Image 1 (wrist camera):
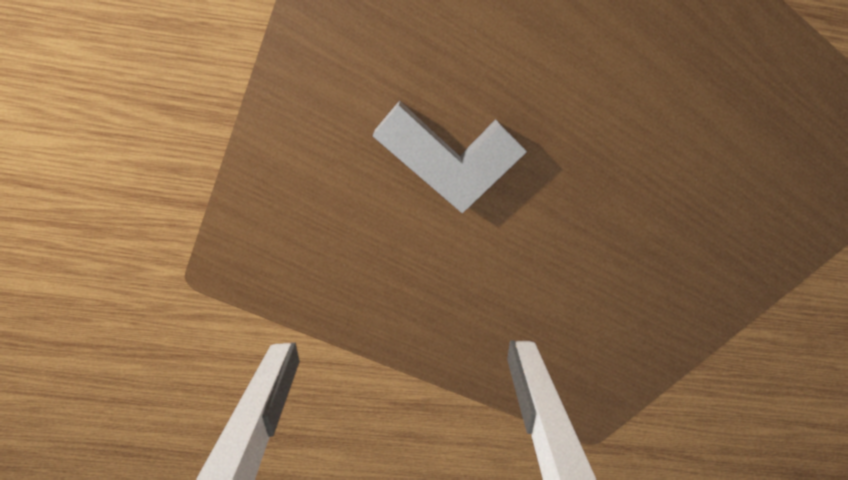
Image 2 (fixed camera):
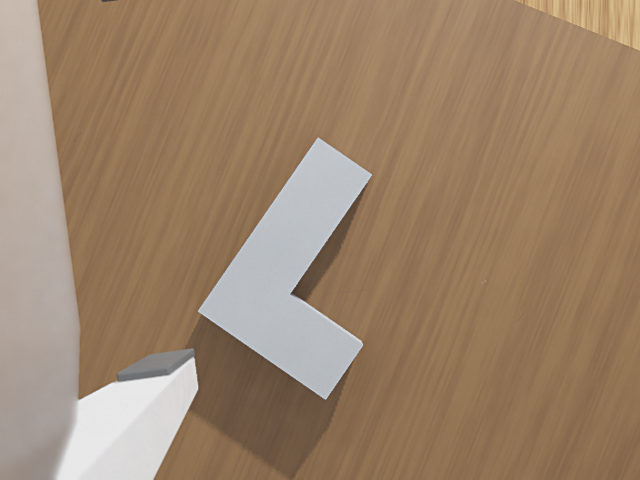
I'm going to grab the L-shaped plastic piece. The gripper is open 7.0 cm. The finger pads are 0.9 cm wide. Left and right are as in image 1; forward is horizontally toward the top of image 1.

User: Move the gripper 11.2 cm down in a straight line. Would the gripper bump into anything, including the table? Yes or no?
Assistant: No
